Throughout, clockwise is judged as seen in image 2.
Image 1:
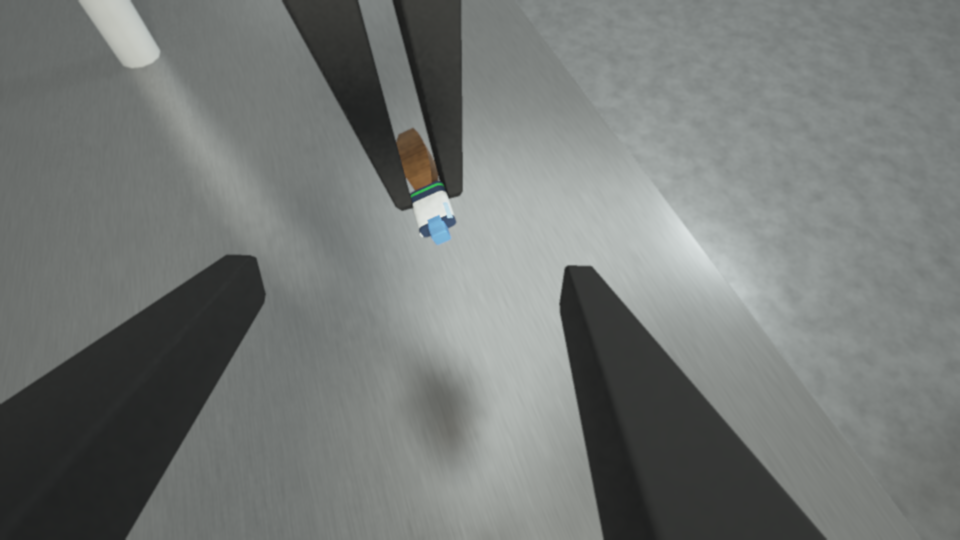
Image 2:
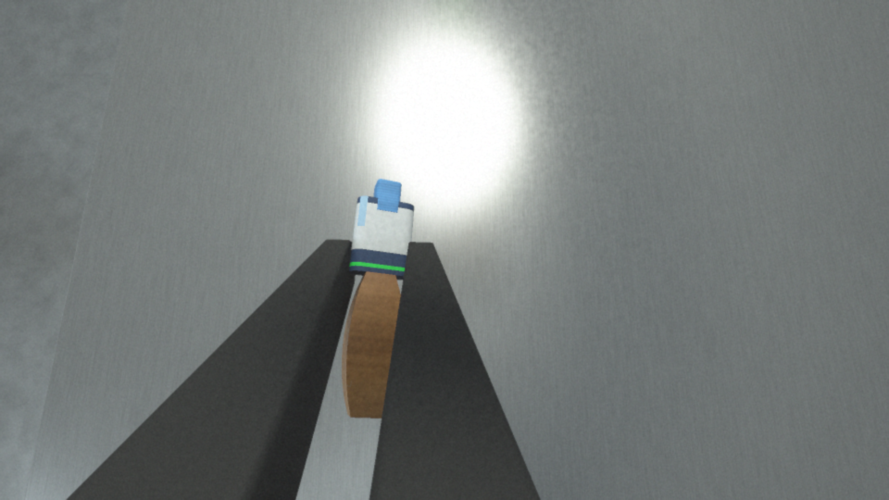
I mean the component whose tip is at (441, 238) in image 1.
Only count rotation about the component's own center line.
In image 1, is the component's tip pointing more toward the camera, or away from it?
toward
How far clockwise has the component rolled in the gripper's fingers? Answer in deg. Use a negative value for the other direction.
17
